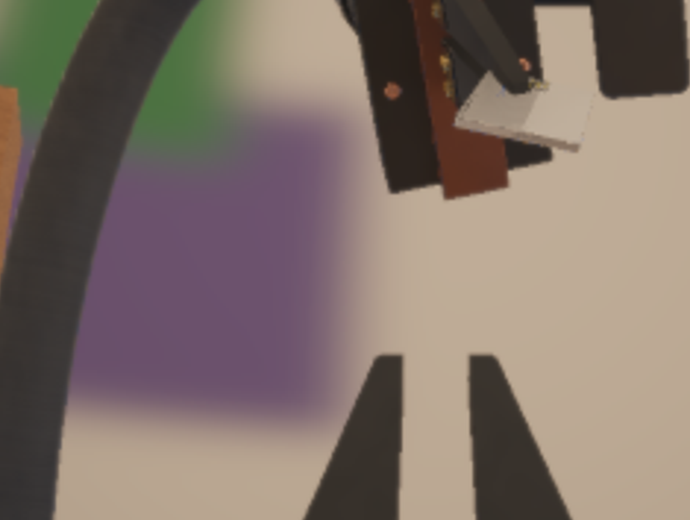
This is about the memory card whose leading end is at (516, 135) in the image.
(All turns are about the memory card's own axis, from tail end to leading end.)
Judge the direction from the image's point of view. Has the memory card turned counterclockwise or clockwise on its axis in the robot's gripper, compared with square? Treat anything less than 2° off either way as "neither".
clockwise
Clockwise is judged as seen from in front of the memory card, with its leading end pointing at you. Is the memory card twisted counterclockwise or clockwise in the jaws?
clockwise
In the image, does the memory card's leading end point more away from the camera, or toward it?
toward
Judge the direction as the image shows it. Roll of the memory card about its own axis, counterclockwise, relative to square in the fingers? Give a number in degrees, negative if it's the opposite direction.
-16
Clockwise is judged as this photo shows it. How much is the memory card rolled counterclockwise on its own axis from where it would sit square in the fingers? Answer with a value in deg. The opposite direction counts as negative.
-16
